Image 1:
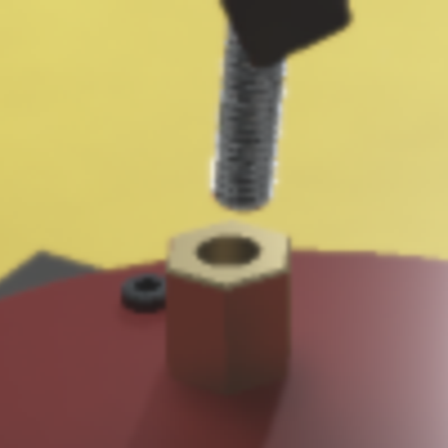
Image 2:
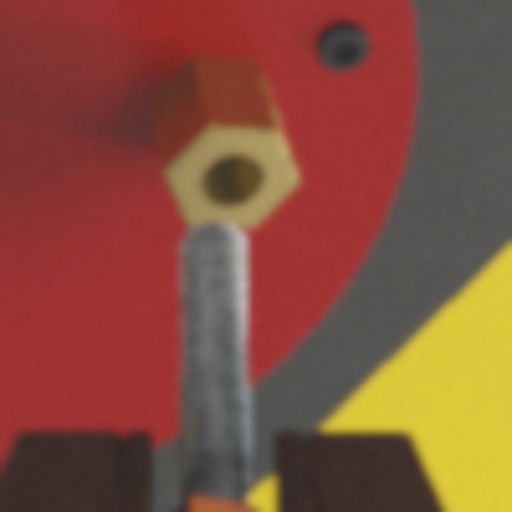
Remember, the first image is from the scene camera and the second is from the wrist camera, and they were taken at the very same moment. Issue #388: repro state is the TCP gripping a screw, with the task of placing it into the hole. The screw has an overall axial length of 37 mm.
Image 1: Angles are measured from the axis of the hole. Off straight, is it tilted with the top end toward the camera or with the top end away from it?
Top toward

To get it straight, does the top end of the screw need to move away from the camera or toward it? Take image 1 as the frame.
Away

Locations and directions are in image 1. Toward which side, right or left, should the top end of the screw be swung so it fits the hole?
left

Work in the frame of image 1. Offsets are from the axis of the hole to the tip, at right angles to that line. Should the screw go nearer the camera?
No

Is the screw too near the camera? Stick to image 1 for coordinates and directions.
Yes
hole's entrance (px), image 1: (228, 251)
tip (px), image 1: (241, 195)
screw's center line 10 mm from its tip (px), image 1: (250, 104)
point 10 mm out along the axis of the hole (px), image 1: (227, 155)
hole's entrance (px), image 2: (232, 180)
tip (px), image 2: (213, 242)
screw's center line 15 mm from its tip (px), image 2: (213, 368)
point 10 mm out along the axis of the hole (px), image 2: (251, 250)
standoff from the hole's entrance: 7 mm
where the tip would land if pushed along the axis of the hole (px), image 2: (201, 191)
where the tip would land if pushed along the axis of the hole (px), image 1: (242, 265)

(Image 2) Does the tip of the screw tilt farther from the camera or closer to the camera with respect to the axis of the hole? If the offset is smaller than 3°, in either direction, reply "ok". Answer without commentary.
ok
